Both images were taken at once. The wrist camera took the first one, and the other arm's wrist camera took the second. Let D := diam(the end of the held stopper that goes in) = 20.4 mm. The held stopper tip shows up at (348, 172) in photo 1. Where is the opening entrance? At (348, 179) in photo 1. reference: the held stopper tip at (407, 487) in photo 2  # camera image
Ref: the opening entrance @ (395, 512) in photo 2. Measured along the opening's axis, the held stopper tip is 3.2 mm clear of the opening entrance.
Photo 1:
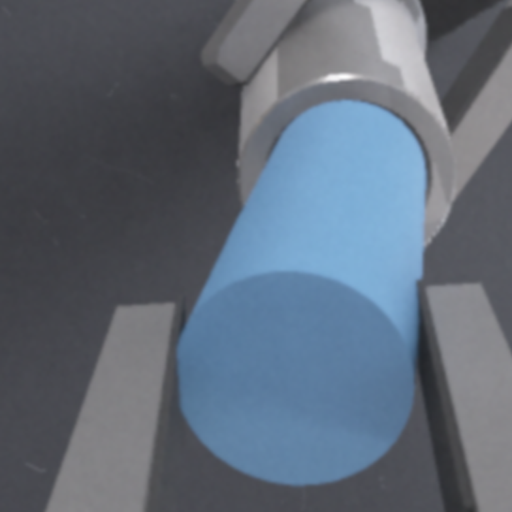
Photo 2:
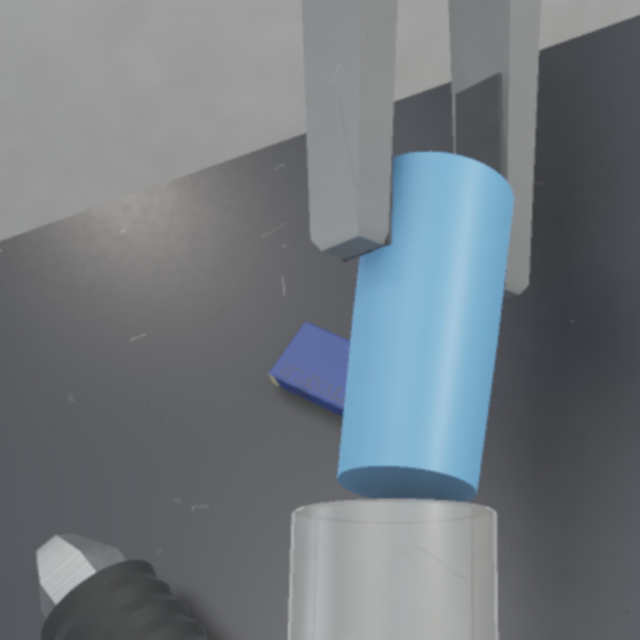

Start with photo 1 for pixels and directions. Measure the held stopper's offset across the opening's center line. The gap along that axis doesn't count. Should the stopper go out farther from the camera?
Yes
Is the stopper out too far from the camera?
No
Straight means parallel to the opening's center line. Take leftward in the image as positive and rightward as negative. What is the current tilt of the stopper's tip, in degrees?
-9.3°
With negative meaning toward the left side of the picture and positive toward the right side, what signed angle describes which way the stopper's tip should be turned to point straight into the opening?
-9.3°
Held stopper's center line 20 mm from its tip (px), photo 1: (328, 250)
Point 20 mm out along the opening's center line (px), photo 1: (357, 252)
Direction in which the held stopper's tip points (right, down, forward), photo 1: [0.05, -0.26, 0.96]
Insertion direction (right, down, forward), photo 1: [-0.11, -0.24, 0.96]
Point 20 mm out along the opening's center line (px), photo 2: (396, 366)
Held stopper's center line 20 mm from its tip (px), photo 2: (423, 348)
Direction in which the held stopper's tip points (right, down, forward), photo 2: [-0.08, 0.93, -0.35]
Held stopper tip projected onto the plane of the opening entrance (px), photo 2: (407, 510)
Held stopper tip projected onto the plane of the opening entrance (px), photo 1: (347, 162)
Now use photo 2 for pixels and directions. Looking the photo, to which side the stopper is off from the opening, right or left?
Right
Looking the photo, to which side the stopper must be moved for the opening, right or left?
Left
